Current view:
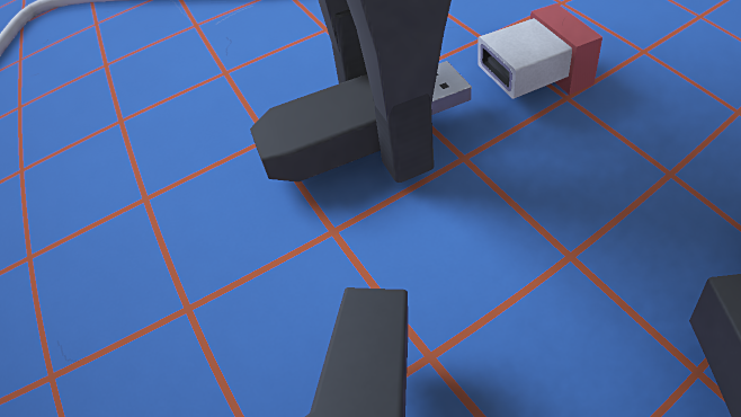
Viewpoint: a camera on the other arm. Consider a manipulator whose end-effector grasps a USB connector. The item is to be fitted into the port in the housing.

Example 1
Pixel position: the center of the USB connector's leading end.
(459, 79)

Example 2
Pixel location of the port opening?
(495, 67)

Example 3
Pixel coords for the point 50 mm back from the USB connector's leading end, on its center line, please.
(265, 151)

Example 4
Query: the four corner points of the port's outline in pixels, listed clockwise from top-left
(482, 46), (510, 72), (508, 88), (482, 62)

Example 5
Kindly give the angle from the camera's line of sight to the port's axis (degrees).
63 degrees

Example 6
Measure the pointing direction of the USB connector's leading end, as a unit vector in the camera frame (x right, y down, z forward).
[0.88, -0.33, 0.34]

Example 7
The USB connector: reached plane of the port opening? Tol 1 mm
No

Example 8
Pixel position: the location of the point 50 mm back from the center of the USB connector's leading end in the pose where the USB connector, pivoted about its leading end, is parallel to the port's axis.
(265, 152)

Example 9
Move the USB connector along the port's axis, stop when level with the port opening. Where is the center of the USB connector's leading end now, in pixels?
(495, 66)
